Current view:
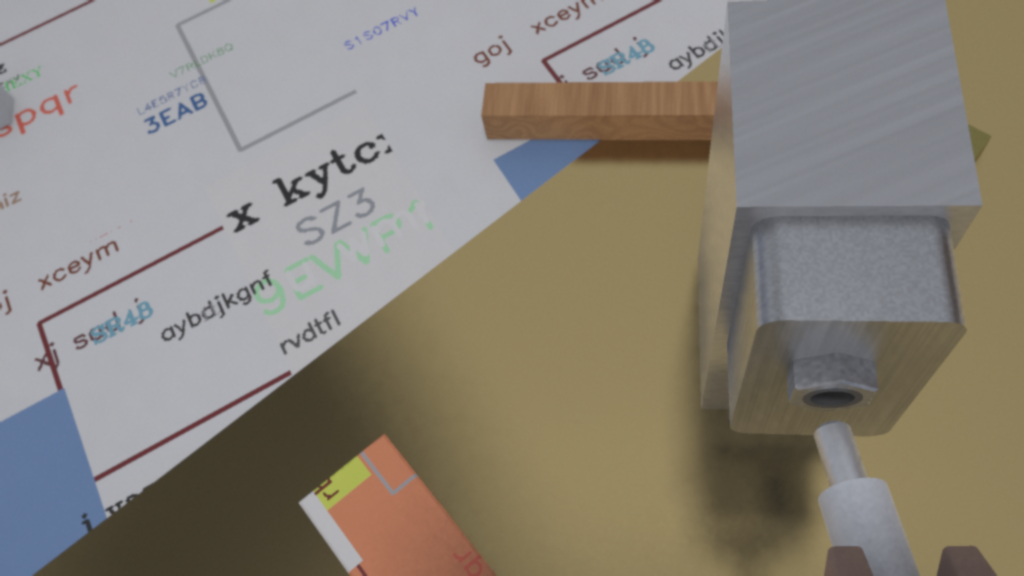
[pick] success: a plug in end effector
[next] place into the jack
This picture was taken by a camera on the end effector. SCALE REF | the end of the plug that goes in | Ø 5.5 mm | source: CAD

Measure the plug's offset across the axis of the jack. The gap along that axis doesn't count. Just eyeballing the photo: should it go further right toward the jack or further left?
It should go further right.
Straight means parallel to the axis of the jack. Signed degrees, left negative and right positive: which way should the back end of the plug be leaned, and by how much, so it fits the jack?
-11.9°
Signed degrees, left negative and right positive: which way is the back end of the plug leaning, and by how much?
+11.9°
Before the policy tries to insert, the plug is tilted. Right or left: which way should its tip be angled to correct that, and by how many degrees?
Right, 11.9 degrees
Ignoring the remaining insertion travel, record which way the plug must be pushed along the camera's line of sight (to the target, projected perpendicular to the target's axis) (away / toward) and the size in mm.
Toward, 6 mm
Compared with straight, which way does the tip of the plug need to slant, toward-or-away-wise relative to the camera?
Toward the camera
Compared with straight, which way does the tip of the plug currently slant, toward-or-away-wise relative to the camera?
Away from the camera
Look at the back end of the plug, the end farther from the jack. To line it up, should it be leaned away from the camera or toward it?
Away
